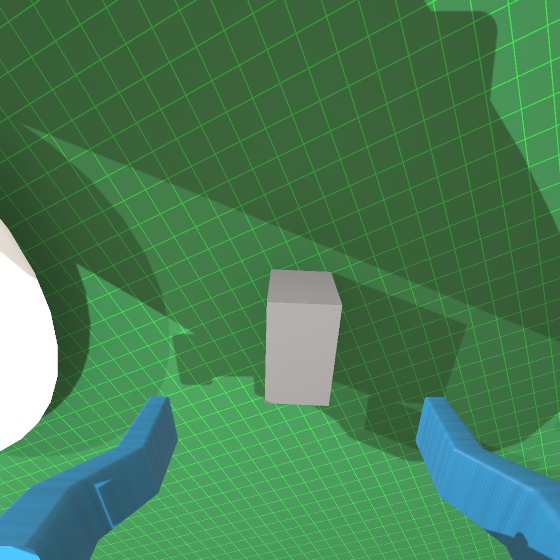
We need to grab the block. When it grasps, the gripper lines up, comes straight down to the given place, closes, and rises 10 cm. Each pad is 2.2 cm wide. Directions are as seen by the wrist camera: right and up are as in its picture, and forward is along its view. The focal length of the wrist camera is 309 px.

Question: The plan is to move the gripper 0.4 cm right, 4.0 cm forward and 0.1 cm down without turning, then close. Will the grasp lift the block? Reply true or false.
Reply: false
